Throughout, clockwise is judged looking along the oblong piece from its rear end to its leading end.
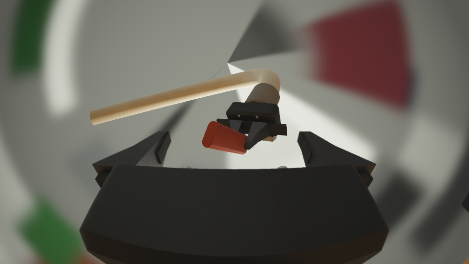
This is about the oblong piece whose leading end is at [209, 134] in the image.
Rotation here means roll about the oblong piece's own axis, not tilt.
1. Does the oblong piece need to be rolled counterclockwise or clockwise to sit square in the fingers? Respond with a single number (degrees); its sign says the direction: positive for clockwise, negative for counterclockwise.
12
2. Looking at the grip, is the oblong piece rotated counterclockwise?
Yes
